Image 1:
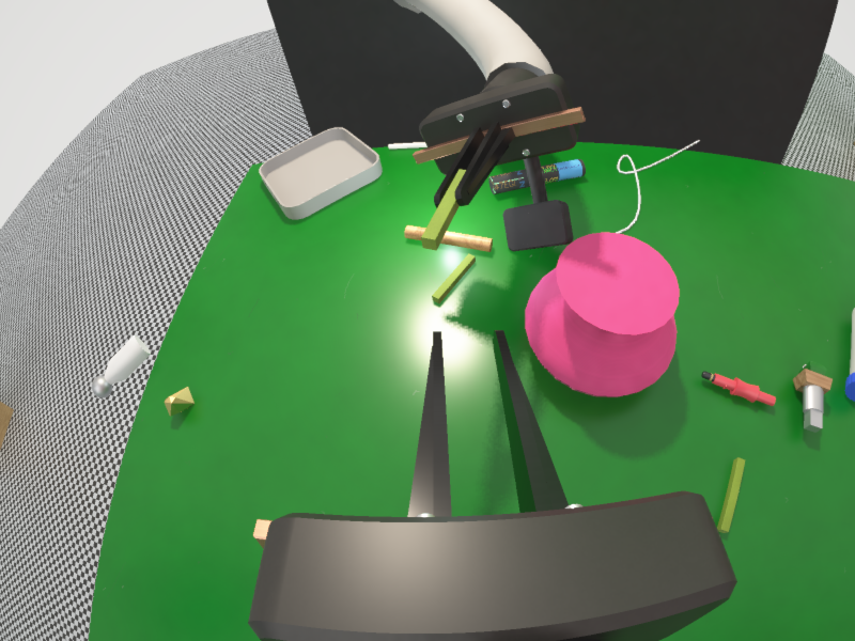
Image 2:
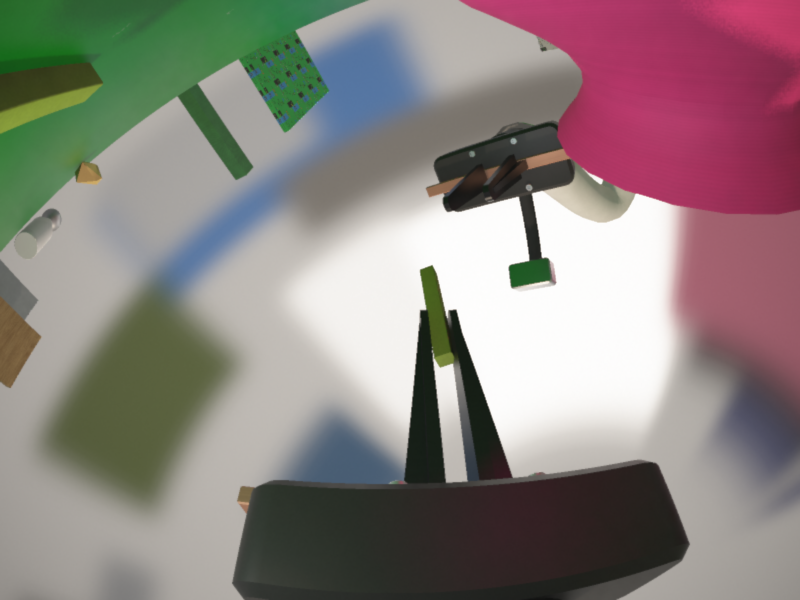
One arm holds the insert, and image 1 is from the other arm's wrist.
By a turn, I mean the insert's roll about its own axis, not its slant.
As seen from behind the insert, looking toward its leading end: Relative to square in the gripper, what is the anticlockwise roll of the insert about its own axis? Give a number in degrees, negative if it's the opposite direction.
23
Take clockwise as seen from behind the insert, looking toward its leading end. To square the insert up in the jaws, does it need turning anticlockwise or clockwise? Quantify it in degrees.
Clockwise, 23°
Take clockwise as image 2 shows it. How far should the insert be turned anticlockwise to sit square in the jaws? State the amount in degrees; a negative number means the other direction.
-23
